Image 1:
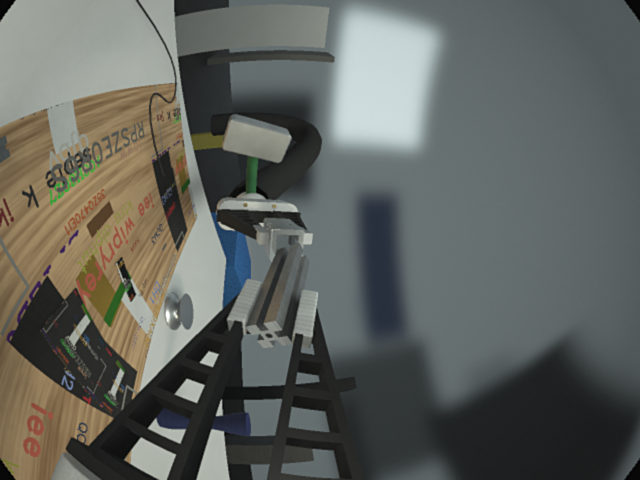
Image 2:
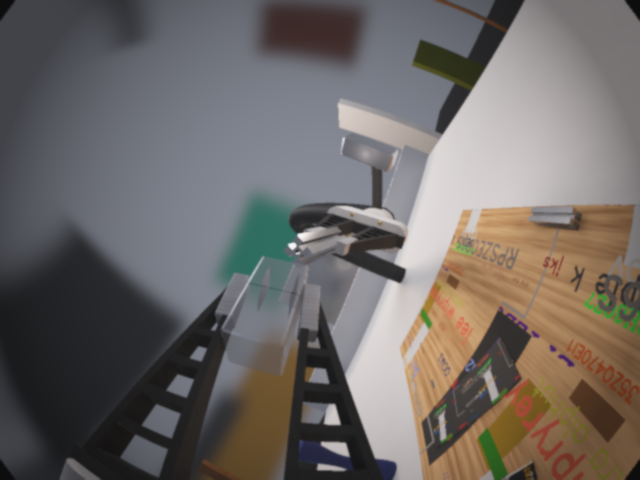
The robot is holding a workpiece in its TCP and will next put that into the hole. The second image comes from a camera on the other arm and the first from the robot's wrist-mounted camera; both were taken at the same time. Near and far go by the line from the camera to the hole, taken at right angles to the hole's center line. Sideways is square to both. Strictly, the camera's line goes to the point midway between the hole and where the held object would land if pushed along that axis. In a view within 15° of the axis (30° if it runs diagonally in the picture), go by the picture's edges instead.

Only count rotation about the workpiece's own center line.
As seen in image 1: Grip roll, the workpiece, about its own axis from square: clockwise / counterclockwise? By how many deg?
counterclockwise, 31°

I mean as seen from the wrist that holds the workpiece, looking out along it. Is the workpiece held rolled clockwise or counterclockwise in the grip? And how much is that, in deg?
counterclockwise, 31°

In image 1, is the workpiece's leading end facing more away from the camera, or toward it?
away

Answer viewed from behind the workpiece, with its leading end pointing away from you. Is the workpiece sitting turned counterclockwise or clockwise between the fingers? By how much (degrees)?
counterclockwise, 31°

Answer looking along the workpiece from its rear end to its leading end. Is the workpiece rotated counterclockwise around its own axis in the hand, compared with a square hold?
yes
